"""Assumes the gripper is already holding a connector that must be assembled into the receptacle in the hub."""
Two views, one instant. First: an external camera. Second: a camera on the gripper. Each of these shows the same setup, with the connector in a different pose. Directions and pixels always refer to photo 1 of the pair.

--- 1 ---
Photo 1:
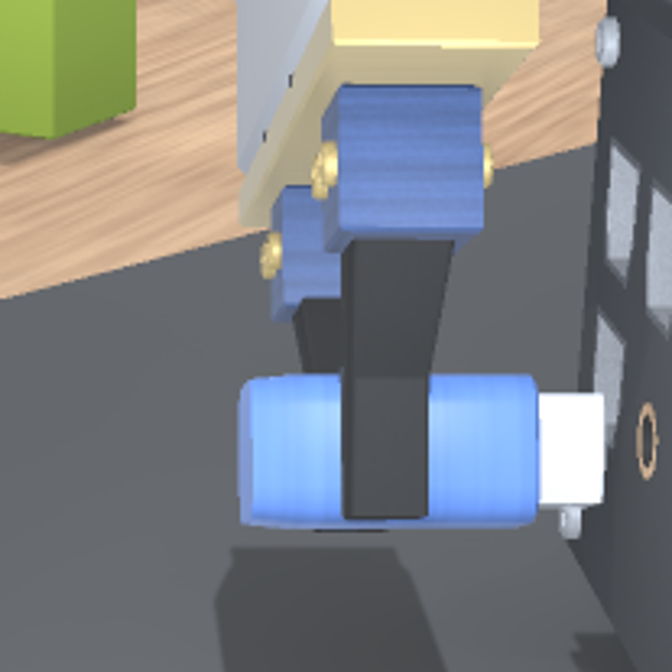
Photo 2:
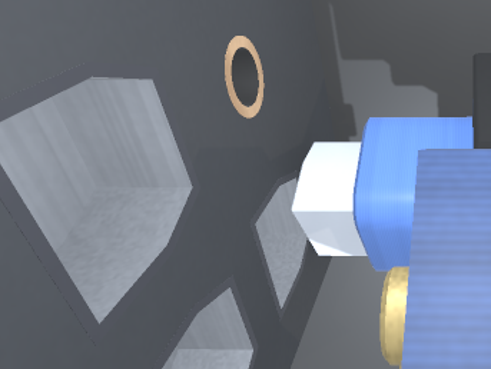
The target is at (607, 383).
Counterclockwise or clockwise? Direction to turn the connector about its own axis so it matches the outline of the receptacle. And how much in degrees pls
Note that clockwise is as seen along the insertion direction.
clockwise, 24°
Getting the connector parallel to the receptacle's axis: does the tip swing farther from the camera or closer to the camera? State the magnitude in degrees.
0°
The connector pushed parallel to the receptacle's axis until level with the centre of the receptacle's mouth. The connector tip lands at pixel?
(602, 453)

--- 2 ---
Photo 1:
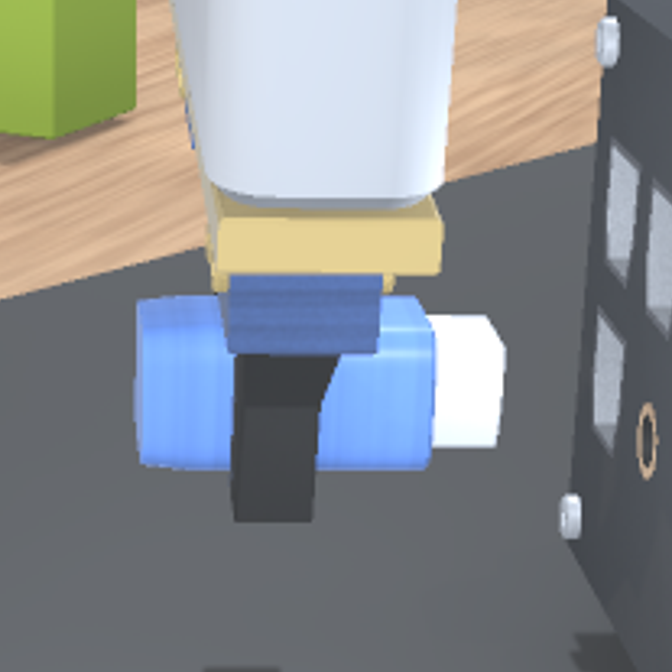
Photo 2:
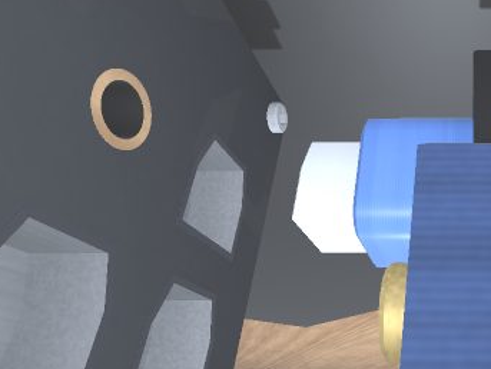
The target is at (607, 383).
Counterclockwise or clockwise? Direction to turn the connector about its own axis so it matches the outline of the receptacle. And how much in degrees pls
0°
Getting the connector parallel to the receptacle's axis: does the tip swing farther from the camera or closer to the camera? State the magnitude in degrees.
0°
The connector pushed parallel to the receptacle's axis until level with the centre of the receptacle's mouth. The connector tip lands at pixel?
(607, 383)

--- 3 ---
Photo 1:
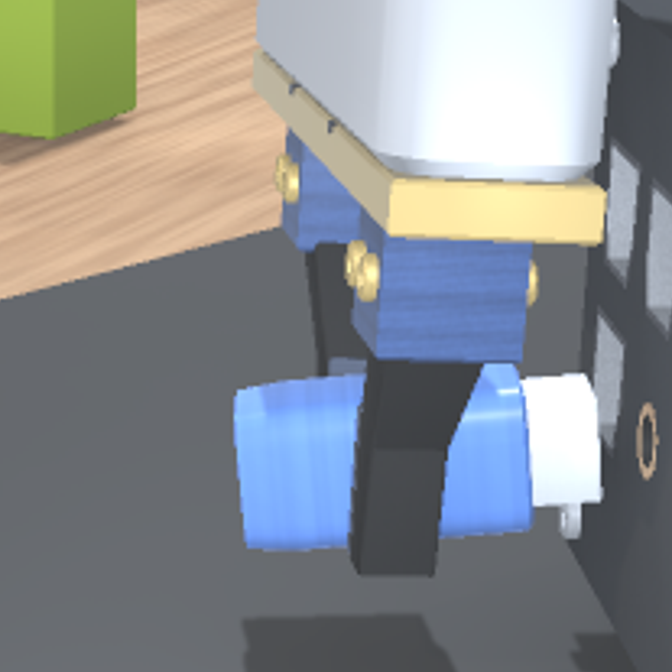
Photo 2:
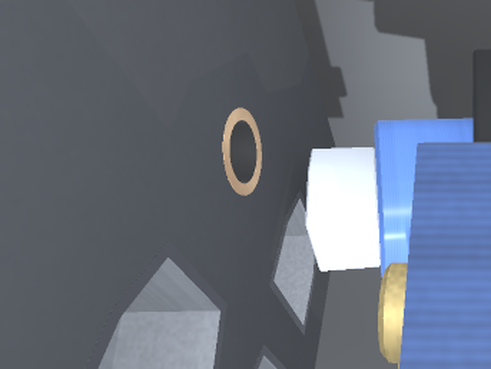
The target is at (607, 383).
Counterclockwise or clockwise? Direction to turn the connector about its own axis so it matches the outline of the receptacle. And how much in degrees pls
clockwise, 4°
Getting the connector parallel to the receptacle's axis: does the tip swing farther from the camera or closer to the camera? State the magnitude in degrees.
farther, 7°
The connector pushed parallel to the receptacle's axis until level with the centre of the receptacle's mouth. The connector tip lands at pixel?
(610, 438)

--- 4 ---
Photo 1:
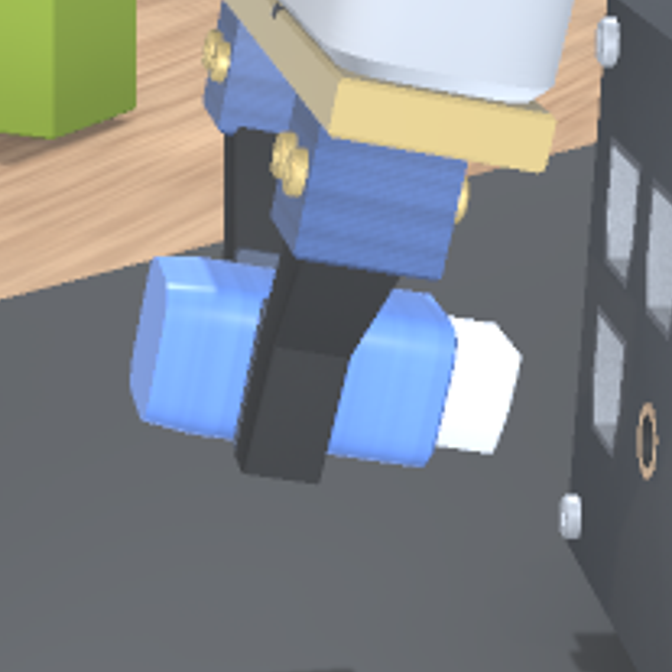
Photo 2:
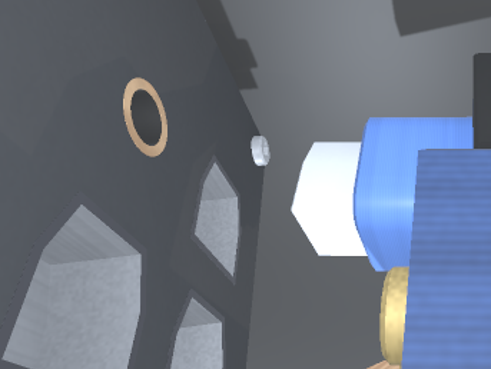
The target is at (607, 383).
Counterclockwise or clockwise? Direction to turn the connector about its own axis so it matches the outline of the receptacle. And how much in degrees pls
0°
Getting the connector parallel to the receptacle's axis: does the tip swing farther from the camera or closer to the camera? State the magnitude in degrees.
closer, 6°
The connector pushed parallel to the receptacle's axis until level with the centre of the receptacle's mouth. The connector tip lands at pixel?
(611, 391)

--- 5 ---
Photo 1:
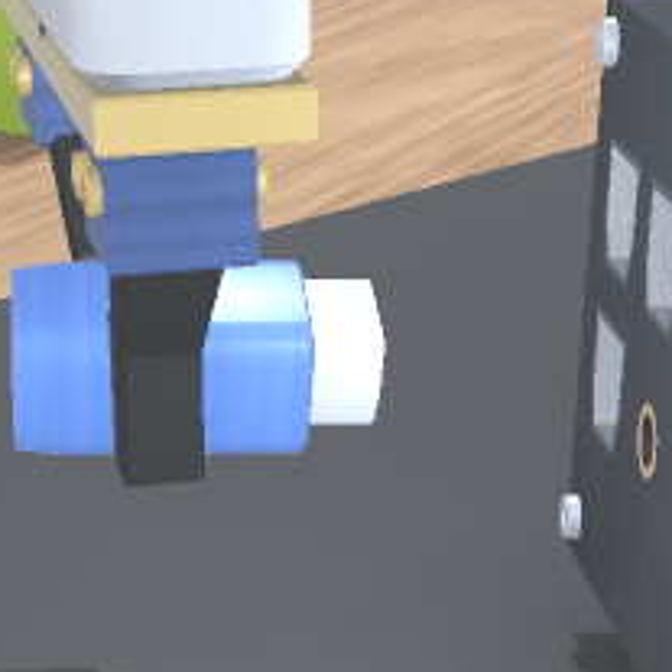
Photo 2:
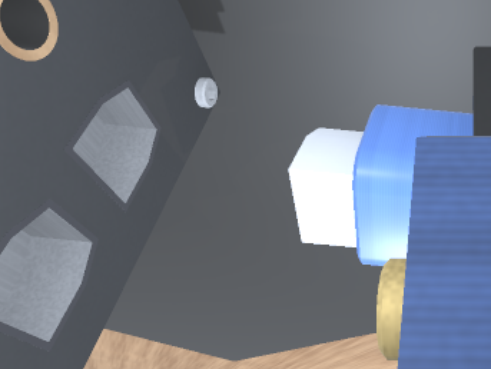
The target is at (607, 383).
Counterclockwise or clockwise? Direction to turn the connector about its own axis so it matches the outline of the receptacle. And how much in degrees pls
counterclockwise, 17°
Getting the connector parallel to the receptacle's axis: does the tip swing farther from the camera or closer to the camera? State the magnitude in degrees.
closer, 1°
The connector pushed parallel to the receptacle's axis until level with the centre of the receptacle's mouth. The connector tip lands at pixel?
(612, 356)
